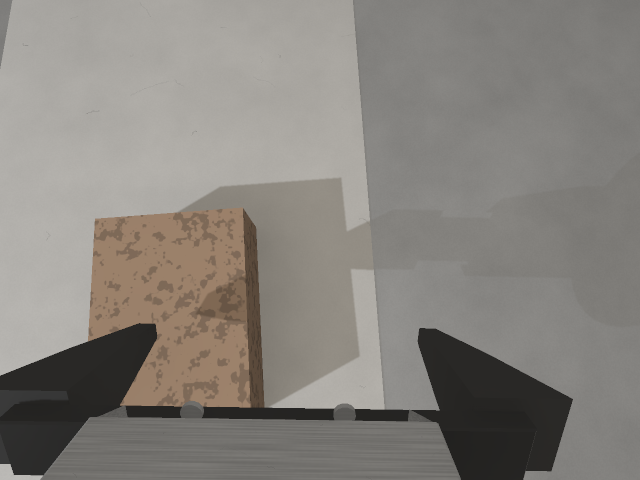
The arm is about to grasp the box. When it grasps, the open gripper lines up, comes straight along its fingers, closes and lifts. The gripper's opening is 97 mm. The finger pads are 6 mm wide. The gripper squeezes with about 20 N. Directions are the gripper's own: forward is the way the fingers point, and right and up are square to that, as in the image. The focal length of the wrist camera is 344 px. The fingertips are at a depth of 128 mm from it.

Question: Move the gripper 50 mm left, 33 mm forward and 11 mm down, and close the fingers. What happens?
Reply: It's held firmly, and lifts cleanly.

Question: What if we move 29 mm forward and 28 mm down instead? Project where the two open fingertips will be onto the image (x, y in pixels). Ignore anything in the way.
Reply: (191, 349) and (395, 352)

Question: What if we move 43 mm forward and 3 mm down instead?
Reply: (196, 288) and (393, 292)

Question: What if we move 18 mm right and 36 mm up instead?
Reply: (198, 239) and (483, 245)

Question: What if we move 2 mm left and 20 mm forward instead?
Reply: (171, 304) and (399, 308)

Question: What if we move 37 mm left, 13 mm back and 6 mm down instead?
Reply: (32, 365) and (317, 370)

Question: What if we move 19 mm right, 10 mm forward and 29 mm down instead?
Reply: (219, 378) and (447, 382)
